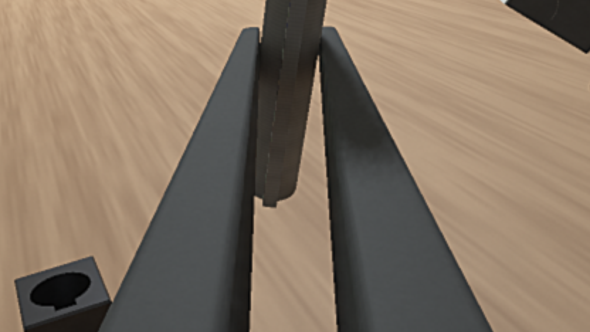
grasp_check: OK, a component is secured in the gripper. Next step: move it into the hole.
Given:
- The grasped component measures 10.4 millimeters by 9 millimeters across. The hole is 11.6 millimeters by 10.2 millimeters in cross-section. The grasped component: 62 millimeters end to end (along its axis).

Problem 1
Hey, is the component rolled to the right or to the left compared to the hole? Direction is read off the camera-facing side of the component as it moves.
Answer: left
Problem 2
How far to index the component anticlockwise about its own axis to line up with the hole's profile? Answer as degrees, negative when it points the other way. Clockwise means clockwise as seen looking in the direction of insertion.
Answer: +24
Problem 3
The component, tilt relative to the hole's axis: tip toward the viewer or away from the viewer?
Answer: away
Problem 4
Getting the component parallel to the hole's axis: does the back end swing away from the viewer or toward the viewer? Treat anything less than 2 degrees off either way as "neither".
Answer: away
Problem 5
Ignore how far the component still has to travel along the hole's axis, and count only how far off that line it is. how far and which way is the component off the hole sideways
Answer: 38 mm right
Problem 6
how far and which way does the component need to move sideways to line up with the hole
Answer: 38 mm left
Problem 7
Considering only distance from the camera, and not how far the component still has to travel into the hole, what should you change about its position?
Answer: Move it closer to the camera
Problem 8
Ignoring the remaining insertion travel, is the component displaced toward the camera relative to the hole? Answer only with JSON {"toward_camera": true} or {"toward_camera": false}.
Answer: {"toward_camera": false}
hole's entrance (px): (60, 288)
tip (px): (270, 184)
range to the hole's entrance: 14.3 cm
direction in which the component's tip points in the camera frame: [-0.07, 0.84, 0.54]
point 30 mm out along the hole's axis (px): (19, 118)
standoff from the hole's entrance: 8 mm
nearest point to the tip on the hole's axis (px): (49, 244)
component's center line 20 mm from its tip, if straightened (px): (252, 74)
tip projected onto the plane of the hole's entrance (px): (277, 227)
